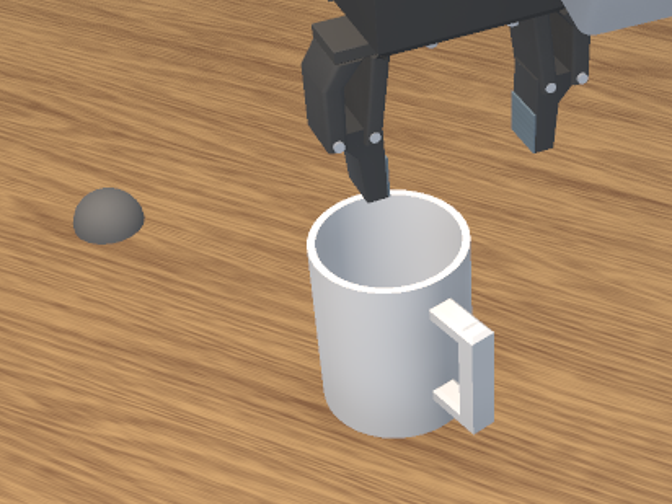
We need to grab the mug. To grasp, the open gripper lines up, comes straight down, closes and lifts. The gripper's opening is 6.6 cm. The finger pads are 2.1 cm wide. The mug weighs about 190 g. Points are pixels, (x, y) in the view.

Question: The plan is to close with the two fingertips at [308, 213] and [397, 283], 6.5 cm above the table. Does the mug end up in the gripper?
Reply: Yes.
